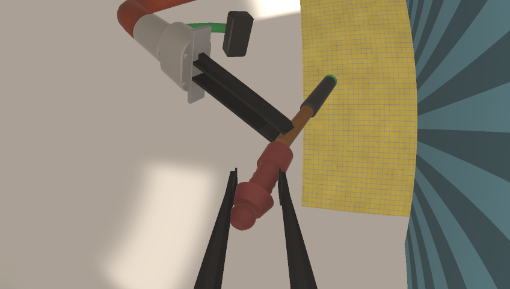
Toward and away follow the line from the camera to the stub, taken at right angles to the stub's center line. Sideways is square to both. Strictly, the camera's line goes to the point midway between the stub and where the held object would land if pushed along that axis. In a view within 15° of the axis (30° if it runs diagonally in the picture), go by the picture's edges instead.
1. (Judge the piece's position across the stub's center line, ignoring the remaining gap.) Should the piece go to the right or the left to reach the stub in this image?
The left
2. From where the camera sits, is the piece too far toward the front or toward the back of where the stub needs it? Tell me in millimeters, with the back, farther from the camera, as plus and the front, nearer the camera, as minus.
-3 mm
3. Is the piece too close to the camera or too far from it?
Too close
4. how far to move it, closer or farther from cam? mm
farther, 3 mm
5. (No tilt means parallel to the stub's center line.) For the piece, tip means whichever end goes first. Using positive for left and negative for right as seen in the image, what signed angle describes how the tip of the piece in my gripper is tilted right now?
6°
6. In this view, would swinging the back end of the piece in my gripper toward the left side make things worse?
No
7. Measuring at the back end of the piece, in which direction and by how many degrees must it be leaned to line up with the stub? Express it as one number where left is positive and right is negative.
+6°
